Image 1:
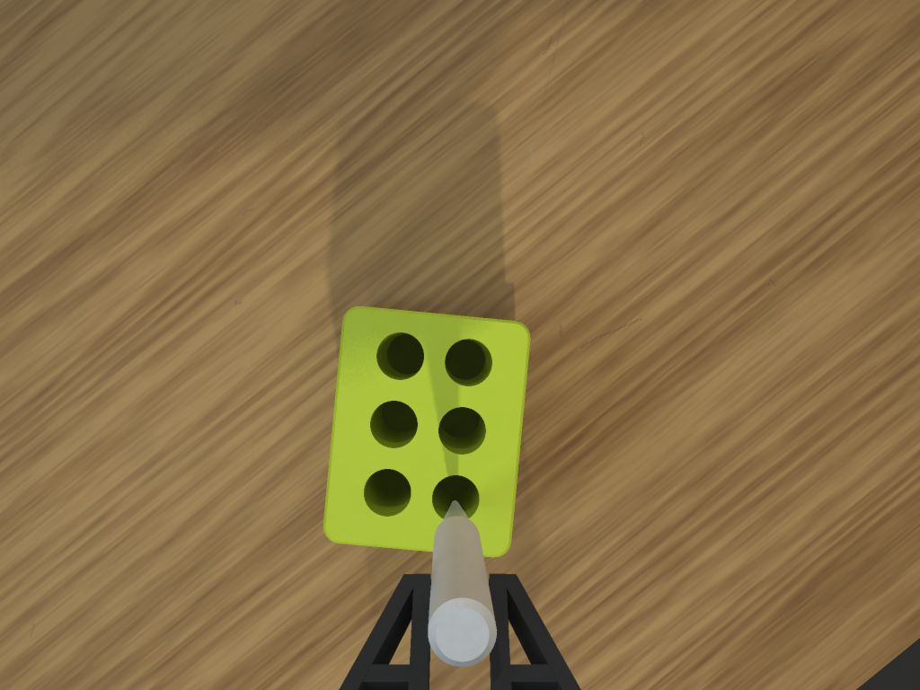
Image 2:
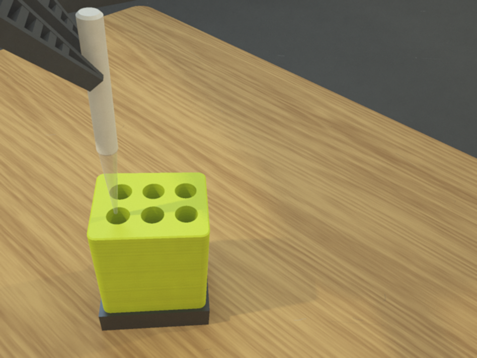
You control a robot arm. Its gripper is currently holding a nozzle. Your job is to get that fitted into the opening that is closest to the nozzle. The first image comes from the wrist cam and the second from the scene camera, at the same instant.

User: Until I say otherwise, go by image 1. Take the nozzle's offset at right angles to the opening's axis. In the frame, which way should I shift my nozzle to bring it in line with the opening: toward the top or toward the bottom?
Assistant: top

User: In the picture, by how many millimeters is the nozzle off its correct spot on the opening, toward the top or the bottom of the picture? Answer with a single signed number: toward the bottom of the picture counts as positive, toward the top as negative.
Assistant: +1 mm

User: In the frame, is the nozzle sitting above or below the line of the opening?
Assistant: Below
